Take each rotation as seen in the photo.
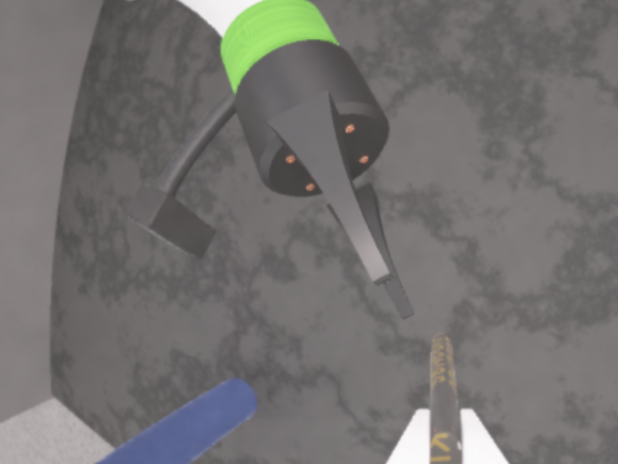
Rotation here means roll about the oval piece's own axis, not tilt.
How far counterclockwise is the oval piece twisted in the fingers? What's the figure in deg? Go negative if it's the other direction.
6
